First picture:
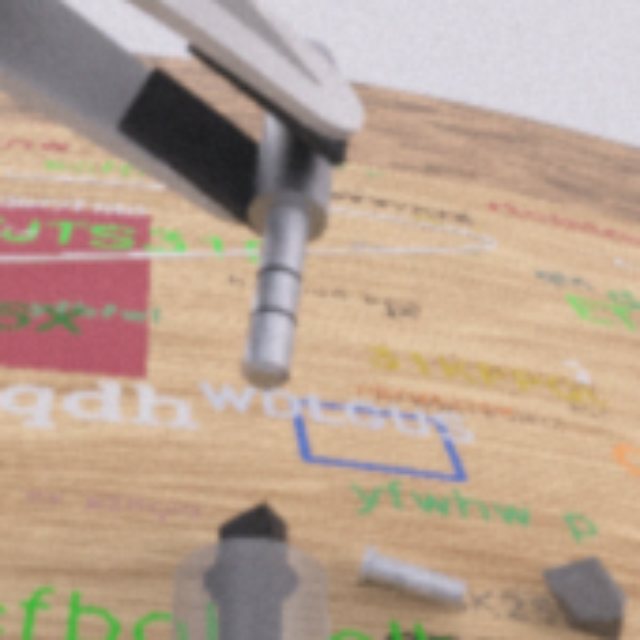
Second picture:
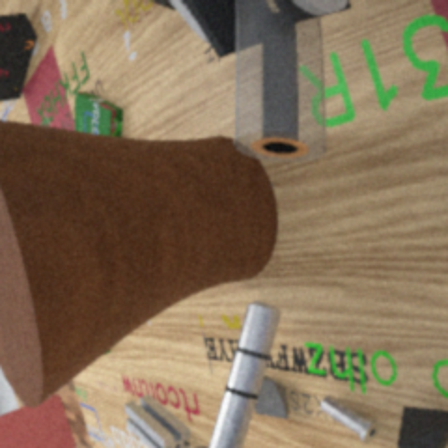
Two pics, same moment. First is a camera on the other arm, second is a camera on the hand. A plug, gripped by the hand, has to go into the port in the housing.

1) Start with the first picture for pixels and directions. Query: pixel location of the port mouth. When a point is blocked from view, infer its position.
[251, 582]
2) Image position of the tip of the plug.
[264, 380]
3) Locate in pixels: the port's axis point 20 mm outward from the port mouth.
[253, 444]
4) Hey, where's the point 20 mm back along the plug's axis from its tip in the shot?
[281, 267]
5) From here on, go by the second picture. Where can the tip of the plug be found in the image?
[265, 303]
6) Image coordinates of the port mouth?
[280, 148]
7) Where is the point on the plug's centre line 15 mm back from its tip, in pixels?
[244, 381]
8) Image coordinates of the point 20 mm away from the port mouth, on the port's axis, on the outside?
[277, 249]
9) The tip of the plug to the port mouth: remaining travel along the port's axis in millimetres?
30 mm
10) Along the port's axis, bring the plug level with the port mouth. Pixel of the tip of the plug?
[272, 147]
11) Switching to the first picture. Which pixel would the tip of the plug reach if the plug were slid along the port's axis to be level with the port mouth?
[262, 578]
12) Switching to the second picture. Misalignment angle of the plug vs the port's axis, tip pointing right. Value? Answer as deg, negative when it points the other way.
10
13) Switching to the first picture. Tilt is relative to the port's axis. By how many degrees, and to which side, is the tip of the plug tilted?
7° to the left
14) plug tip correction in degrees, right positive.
7
